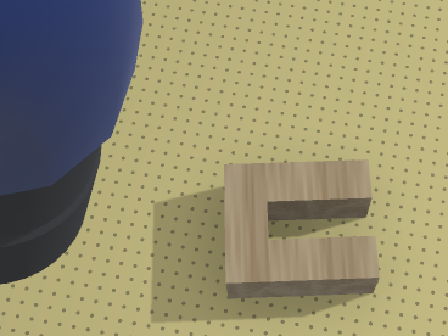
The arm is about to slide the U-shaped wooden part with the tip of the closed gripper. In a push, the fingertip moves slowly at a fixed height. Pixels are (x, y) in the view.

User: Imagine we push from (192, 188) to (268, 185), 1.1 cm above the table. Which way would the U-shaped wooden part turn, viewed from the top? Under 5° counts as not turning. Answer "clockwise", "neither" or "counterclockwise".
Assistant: clockwise
